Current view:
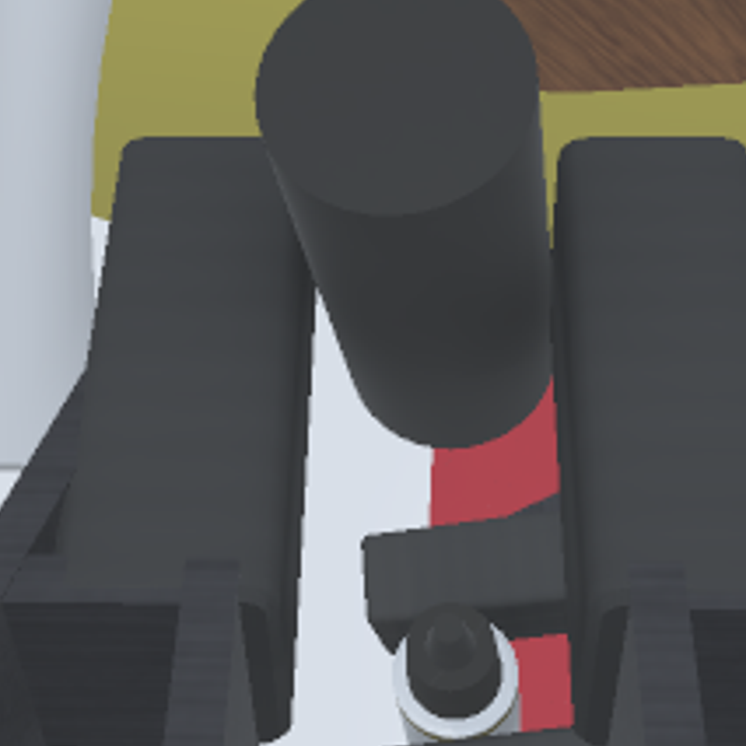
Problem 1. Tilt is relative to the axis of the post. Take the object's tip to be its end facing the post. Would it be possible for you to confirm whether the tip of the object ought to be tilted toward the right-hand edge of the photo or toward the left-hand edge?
It ought to be tilted toward the left-hand edge.

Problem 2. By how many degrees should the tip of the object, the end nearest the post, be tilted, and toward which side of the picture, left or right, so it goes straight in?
2° to the left

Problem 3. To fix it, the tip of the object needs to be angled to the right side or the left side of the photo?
It needs to be angled to the left side.

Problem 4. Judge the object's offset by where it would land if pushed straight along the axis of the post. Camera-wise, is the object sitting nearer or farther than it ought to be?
nearer

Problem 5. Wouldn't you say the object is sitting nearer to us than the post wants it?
Yes

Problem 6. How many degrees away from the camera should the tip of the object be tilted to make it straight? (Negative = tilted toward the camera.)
-4°

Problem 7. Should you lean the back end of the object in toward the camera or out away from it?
away

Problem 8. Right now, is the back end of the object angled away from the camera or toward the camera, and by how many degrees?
Toward the camera, 4 degrees

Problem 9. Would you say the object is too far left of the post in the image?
No
